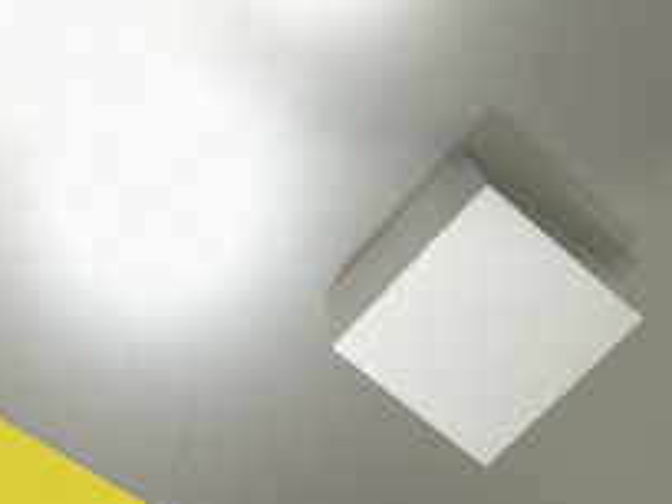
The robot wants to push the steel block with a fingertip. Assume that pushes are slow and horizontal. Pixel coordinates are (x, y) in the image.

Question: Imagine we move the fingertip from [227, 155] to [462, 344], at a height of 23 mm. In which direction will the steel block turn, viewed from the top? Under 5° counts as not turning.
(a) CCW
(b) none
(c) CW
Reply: a
